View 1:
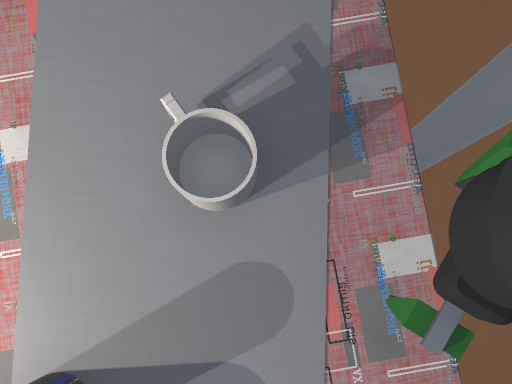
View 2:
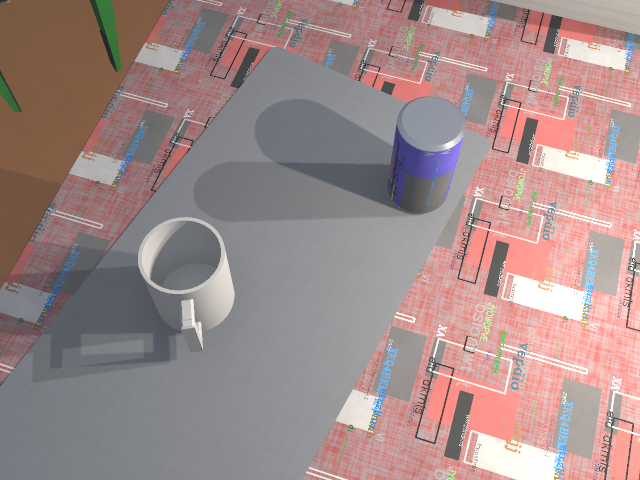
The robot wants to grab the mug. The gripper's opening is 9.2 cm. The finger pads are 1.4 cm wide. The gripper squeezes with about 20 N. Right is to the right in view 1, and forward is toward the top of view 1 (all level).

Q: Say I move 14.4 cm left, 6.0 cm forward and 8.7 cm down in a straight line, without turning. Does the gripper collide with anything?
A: No
